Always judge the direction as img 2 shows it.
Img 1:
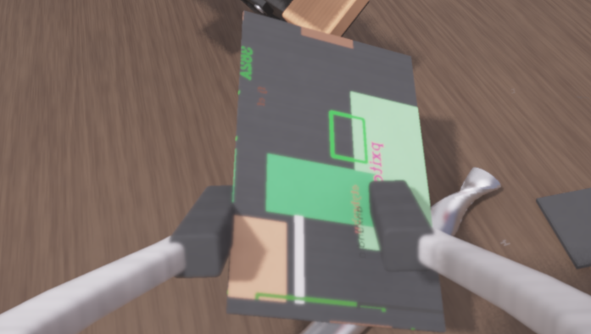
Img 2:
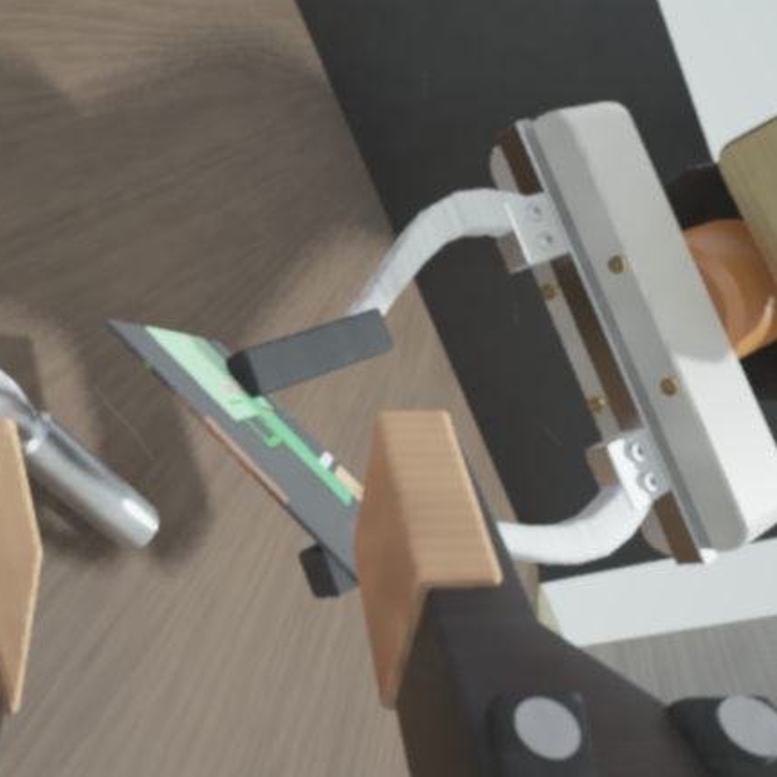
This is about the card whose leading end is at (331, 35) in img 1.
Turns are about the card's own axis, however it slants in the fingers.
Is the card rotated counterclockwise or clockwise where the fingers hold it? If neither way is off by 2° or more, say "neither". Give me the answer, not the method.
Counterclockwise
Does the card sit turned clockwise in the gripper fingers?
No
